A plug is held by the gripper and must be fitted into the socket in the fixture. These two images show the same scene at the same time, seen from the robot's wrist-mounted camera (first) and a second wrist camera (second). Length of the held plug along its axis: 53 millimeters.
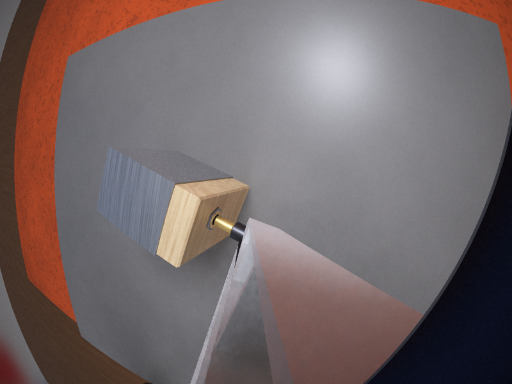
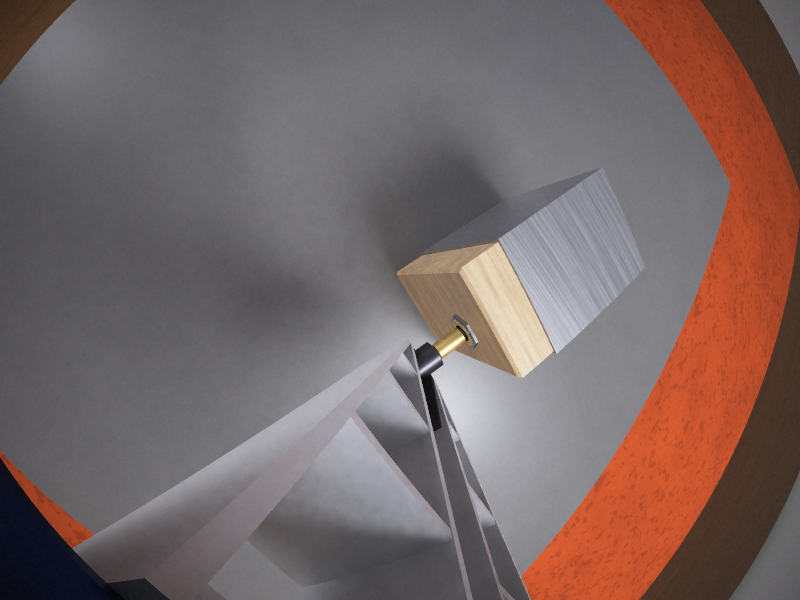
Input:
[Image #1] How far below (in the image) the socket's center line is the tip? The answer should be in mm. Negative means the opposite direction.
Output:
0.0

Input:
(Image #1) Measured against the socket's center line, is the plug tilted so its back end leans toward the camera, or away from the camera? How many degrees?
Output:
Toward, 0.1 degrees
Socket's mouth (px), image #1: (215, 219)
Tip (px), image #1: (215, 219)
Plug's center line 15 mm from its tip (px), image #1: (241, 233)
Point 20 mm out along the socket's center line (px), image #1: (250, 238)
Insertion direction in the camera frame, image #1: [-0.88, -0.41, 0.23]
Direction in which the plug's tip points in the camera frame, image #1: [-0.88, -0.41, 0.24]
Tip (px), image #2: (462, 333)
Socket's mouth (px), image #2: (462, 333)
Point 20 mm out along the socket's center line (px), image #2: (411, 370)
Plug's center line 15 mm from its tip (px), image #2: (424, 361)
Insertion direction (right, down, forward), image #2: [0.81, -0.55, 0.20]
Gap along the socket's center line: 0.2 mm
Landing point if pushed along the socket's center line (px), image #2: (462, 333)
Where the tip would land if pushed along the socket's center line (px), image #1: (215, 219)

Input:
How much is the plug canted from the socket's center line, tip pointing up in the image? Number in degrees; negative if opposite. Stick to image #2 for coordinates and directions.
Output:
0.0
